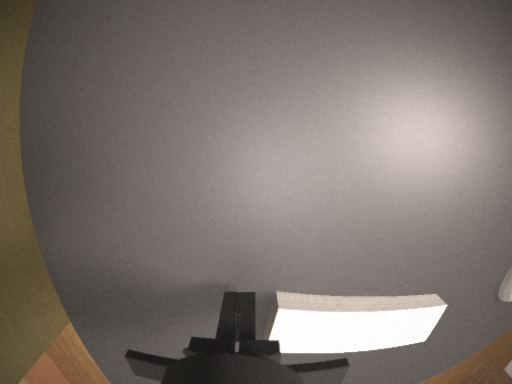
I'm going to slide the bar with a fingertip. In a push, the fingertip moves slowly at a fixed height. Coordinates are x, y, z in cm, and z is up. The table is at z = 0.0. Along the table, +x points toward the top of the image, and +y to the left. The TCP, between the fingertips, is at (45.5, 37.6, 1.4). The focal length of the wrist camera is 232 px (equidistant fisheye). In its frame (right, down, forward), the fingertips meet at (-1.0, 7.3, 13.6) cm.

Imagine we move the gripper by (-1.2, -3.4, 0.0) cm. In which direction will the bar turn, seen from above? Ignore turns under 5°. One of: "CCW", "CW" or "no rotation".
no rotation

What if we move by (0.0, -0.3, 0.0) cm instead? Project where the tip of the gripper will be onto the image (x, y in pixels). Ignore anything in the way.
(245, 306)

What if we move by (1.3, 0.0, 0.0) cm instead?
(239, 290)

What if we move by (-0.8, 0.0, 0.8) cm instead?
(239, 323)

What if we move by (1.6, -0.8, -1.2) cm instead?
(253, 276)

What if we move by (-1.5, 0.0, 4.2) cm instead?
(237, 372)
